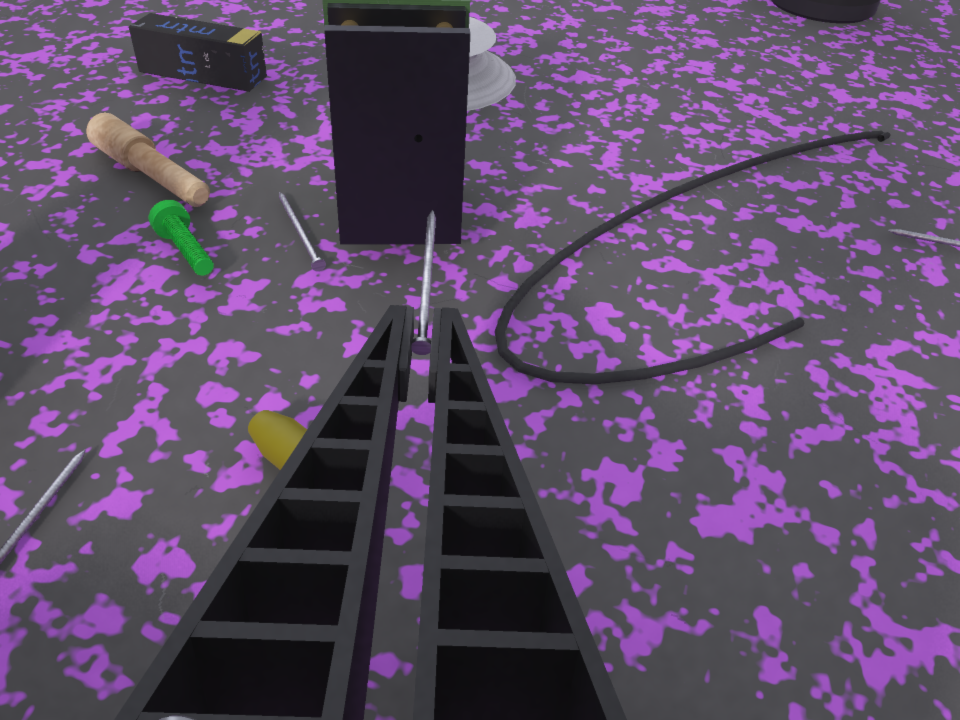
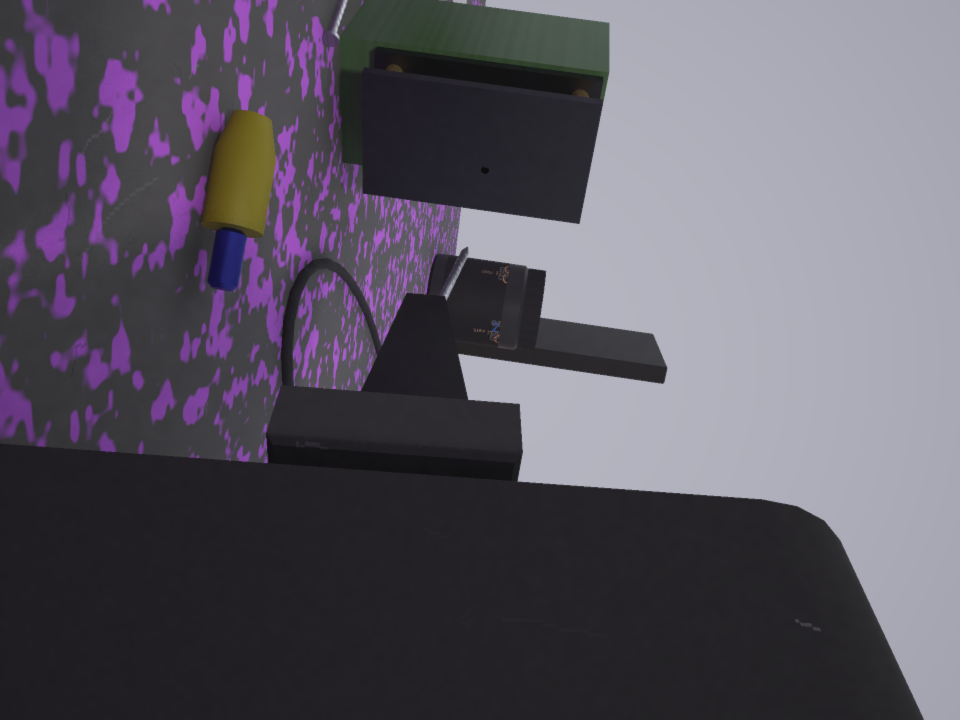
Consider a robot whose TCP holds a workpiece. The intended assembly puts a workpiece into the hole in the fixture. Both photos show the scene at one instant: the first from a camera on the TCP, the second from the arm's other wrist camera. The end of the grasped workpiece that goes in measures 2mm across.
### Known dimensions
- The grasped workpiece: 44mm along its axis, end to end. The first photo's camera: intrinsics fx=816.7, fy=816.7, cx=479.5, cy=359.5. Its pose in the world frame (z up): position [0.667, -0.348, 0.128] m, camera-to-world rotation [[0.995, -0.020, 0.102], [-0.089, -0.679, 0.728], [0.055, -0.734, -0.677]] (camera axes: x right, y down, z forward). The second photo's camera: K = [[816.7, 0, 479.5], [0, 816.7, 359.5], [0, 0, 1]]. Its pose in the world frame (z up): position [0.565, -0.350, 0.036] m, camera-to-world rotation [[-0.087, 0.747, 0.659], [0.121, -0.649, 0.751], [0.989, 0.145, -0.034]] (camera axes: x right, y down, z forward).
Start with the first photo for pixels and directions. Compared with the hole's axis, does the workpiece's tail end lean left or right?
Left

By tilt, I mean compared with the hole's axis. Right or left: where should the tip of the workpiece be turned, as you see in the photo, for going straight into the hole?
left
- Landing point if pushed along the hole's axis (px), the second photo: (484, 176)

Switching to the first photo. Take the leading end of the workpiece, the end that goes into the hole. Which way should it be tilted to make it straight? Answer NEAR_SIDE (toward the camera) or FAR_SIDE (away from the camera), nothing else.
FAR_SIDE

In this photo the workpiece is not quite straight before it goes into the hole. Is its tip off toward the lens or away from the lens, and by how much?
Toward the lens, 5.1°
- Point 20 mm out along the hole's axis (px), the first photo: (421, 176)
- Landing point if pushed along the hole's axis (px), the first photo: (426, 138)
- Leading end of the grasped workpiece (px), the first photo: (432, 210)
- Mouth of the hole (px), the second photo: (484, 170)

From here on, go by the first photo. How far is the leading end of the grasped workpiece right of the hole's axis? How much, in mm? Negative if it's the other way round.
2

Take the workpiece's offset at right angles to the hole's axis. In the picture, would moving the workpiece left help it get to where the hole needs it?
Yes

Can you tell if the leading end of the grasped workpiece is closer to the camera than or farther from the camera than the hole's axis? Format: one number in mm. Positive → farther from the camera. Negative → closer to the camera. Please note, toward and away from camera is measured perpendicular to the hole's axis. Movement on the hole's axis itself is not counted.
0
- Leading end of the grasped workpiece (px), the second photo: (467, 247)
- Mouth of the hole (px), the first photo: (418, 138)

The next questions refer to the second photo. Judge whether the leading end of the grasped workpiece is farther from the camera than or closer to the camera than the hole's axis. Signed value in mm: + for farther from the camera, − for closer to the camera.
2

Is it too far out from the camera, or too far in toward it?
Too far out from the camera, 2 mm.

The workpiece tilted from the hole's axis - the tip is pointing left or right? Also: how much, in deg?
Right, 6.1°
